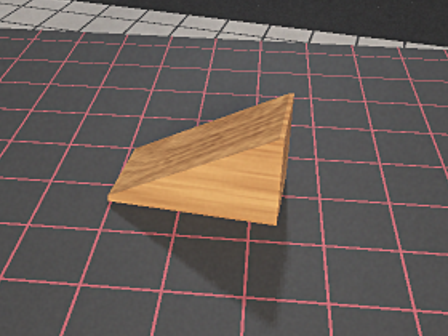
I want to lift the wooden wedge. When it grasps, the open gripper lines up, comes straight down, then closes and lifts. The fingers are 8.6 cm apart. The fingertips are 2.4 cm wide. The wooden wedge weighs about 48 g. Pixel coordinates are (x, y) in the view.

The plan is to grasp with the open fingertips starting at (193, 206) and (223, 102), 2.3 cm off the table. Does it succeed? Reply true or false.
true
